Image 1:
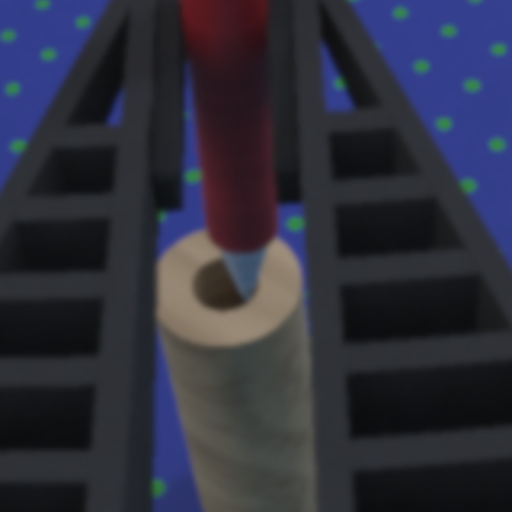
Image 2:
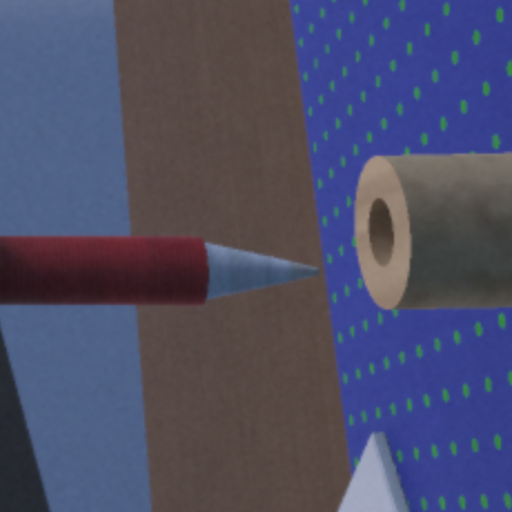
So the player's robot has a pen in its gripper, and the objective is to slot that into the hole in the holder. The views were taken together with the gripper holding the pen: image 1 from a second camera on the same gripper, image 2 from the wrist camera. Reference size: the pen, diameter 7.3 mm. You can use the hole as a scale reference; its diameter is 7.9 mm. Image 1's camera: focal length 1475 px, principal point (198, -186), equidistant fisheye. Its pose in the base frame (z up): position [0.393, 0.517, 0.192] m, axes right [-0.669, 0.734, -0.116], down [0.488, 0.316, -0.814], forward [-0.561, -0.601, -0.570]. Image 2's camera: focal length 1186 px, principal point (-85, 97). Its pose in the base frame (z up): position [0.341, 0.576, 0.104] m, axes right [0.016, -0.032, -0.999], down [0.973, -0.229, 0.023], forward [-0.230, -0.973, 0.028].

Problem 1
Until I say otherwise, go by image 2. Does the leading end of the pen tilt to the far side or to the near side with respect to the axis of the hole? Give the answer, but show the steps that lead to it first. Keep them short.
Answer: If it were straight, the pen would be seen about 73° from end-on
It's seen about 71° from end-on
Its rear end leans 73 - 71 = 2° to the near side, so its leading end points to the far side
So: far side
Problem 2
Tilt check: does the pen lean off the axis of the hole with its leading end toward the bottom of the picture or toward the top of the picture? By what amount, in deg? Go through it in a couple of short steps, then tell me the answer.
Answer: Leading end at (318, 271)
30 mm back along its center line: (37, 270)
If it were straight, that would be at (36, 276)
The difference has a component of 6.9 px toward the top of the picture
At about 9.46 px/mm, that's 6.9 / 9.46 = 0.7 mm
Its rear end leans asin(0.7 / 30) = 1° that way, so its leading end points toward the bottom of the picture
So: down, 1°
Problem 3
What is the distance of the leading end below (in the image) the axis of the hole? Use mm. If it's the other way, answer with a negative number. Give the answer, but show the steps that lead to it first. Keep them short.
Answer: Leading end at (318, 271), hole at (380, 232)
Gap along the axis ≈ 10.3 mm
Pushed straight in, it lands at (415, 269)
Its miss has a component of 38.1 px toward the bottom of the picture
Scale that way ≈ 9.13 px/mm
Offset = 38.1 / 9.13 = 4.2 mm
So: 4.2
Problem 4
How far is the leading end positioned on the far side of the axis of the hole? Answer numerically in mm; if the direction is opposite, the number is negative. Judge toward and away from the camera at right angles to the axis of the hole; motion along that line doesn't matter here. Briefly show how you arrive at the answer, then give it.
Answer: Image 2: leading end at (318, 271), hole at (380, 232)
Image 1: leading end at (248, 298), hole at (225, 283)
Let g be the gap along the axis, d the offset away from image 2's camera, and s the offset downward in image 2
s ≈ 4.2 mm
In image 2 it looks 6.5 mm out along the axis: 0.94 g + 0.33 d - 0.01 s = 6.5
In image 1 it looks 2.1 mm across the axis (right is positive): -0.57 d - 0.82 s = 2.1
Solving: g = 10.4 mm, d = -9.7 mm
So: -9.7
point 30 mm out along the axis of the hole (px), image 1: (195, 108)
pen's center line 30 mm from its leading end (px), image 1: (233, 109)
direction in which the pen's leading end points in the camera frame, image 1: [0.07, 0.81, 0.59]
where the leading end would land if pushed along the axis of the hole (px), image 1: (256, 351)
